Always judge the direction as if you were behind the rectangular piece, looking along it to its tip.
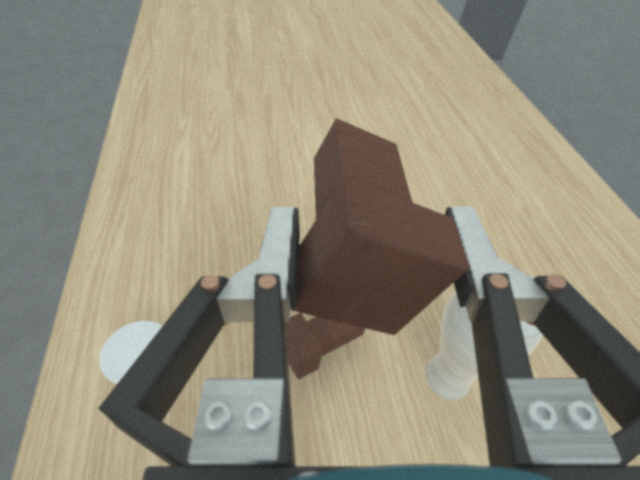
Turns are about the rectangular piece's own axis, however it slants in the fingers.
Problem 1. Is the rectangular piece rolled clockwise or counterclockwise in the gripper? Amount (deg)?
27° clockwise
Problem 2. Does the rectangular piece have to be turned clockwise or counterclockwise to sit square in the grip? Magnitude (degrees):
27° counterclockwise
